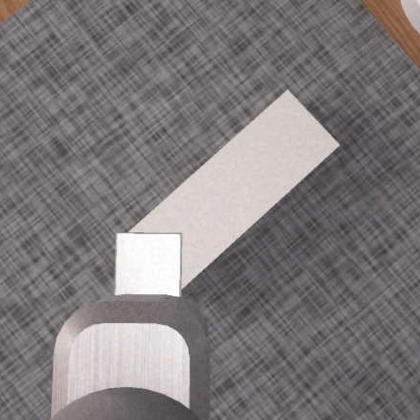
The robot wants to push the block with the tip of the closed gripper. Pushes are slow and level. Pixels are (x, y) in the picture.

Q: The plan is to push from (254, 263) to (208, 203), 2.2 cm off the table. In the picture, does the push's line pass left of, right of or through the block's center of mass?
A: Left of it

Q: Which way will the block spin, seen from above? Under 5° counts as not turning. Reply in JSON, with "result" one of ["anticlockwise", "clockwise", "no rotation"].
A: {"result": "clockwise"}
